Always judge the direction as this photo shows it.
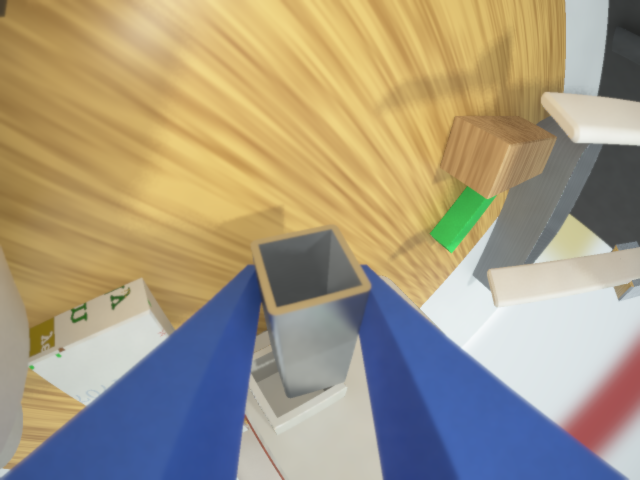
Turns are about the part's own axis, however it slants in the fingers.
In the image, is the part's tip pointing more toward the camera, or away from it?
away
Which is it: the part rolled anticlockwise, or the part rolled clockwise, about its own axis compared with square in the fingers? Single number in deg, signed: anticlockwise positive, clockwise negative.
17
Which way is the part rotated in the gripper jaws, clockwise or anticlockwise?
anticlockwise
